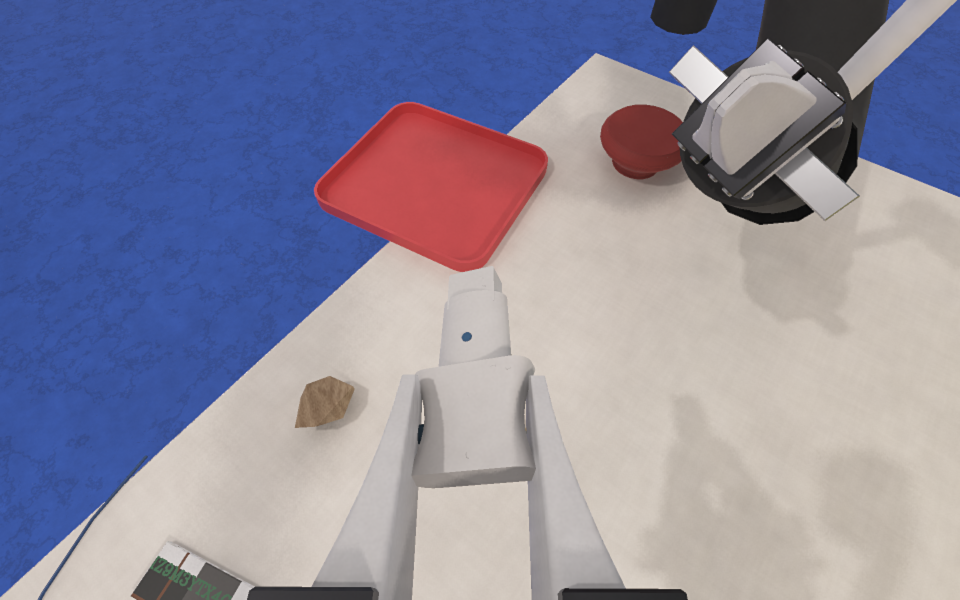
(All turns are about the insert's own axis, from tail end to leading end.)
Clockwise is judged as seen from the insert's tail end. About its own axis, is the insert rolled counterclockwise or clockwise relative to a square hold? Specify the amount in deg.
counterclockwise, 19.3°
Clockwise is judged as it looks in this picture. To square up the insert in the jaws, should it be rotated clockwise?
yes
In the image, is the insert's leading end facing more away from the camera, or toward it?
away
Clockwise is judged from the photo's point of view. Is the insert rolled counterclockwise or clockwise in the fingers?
counterclockwise
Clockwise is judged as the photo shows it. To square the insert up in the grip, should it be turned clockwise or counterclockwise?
clockwise
